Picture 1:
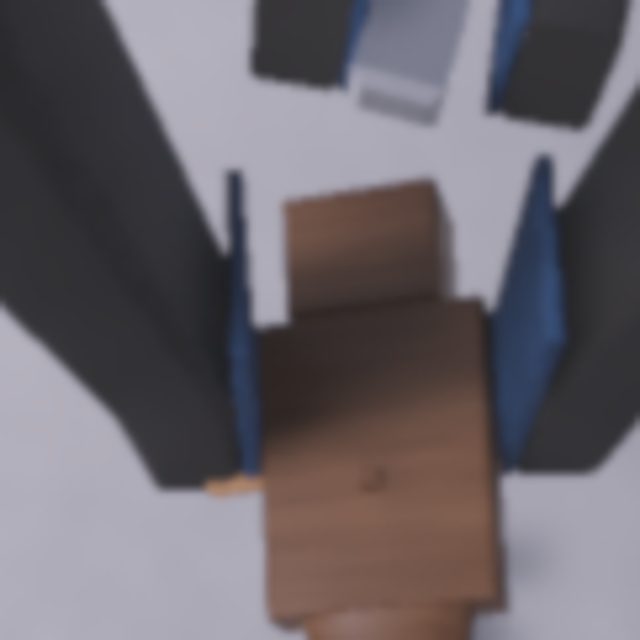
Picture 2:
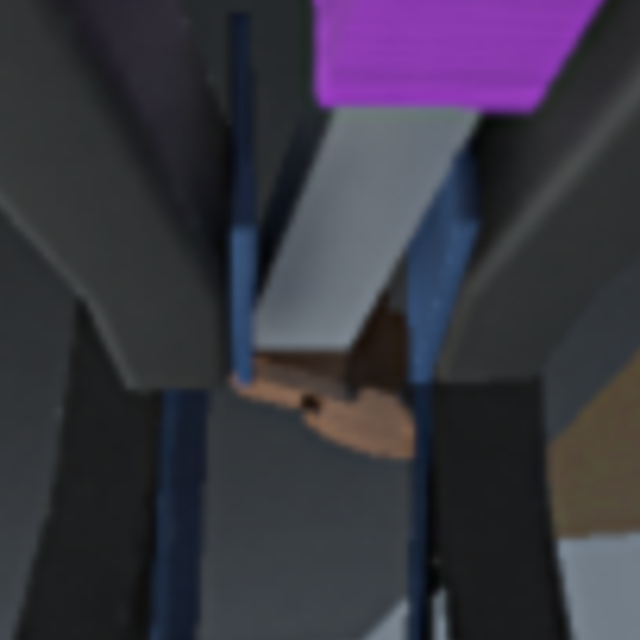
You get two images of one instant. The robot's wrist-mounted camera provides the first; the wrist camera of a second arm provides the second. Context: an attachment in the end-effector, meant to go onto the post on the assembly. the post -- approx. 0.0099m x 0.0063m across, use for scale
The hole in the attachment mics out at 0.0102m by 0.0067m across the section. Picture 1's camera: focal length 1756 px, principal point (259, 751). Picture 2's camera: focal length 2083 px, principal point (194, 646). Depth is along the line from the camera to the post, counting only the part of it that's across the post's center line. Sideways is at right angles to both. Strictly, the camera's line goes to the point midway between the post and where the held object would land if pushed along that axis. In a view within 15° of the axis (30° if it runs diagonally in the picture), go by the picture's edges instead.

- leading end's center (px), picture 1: (369, 212)
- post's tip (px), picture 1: (392, 106)
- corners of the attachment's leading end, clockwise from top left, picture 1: (279, 199), (434, 173), (455, 225), (309, 248)
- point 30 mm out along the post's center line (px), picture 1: (319, 363)
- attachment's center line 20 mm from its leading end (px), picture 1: (377, 397)
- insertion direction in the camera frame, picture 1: [0.26, -0.93, 0.25]
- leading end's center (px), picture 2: (281, 302)
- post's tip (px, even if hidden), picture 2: (292, 318)
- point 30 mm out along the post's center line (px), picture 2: (250, 409)
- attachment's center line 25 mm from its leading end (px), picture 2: (317, 352)
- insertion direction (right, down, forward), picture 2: [0.10, -0.17, -0.98]
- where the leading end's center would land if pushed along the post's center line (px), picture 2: (296, 268)
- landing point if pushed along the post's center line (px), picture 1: (390, 135)
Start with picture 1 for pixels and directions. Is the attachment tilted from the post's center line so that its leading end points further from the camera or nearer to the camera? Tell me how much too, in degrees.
5.4° nearer
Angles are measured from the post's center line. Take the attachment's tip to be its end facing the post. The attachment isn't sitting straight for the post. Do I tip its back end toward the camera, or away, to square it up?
Toward
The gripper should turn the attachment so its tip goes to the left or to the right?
So the tip goes to the right.
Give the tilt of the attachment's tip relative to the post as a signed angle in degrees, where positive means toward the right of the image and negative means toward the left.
-17.5°
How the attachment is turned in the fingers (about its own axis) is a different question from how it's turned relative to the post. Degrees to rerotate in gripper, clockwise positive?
+14.4°
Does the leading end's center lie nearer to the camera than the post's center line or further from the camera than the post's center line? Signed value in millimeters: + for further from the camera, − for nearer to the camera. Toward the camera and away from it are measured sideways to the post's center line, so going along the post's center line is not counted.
5
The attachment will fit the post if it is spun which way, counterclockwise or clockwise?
clockwise
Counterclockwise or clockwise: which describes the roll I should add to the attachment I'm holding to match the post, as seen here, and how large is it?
Clockwise, 18.6°.
